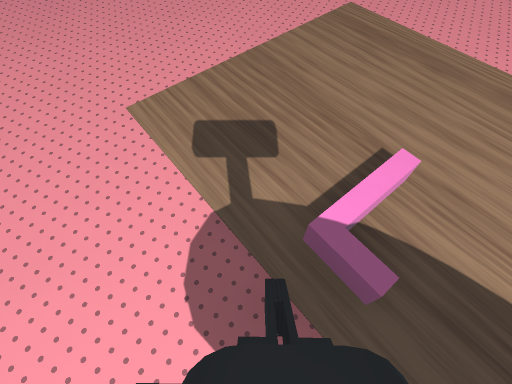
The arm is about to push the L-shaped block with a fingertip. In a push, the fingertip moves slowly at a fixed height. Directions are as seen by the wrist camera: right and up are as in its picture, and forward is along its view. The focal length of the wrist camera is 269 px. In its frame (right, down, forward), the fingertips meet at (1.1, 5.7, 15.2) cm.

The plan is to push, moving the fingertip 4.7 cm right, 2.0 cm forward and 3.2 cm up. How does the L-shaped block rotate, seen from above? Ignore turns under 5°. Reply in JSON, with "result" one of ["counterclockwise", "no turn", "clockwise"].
{"result": "no turn"}
